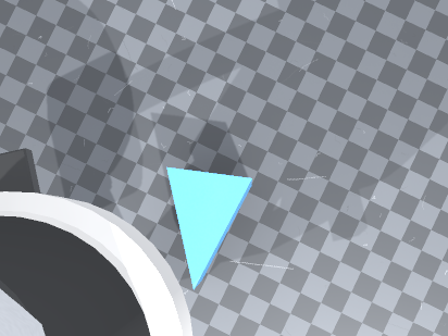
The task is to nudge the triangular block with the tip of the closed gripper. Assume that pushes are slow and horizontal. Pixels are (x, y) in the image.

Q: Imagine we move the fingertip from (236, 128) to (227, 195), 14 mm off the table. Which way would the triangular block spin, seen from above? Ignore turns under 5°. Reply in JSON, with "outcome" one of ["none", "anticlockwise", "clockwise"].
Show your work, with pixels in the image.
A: In the image, it goes mostly down.
The center of mass is at (207, 212).
The push's line passes right of the center of mass.
Pushing down, right of the center of mass, turns it clockwise.
Answer: {"outcome": "clockwise"}
